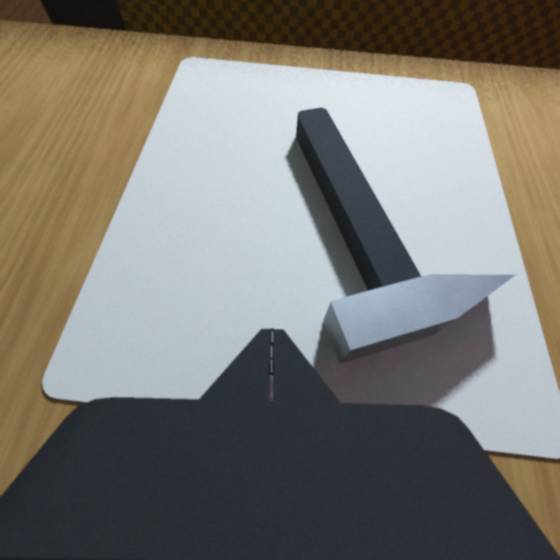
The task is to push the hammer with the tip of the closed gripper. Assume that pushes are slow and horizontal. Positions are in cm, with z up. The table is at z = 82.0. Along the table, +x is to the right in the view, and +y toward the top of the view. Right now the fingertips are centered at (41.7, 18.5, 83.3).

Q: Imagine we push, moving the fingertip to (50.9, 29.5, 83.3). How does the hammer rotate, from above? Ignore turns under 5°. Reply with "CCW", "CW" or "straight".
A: CW

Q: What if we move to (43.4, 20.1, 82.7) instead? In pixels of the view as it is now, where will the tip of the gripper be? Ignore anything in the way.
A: (303, 310)

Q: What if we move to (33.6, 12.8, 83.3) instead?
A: (92, 451)

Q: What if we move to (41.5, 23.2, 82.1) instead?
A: (269, 270)
